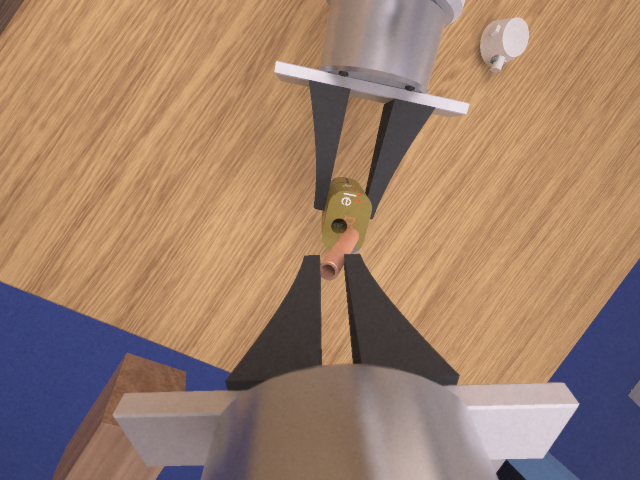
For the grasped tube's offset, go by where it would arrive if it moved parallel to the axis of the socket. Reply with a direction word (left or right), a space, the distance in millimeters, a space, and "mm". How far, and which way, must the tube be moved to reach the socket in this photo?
left 5.3 mm
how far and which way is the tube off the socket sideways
5.3 mm right
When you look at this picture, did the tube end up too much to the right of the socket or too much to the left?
right
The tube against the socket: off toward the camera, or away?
away
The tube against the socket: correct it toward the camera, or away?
toward the camera
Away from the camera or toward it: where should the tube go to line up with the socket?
Toward it
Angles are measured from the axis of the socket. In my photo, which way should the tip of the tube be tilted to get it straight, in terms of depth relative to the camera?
Toward the camera
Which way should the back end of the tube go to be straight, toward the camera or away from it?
Away from the camera, by 4.1°.
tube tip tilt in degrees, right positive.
16.5
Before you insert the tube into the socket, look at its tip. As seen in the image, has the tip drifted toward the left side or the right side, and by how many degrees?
The right side, 16.5 degrees
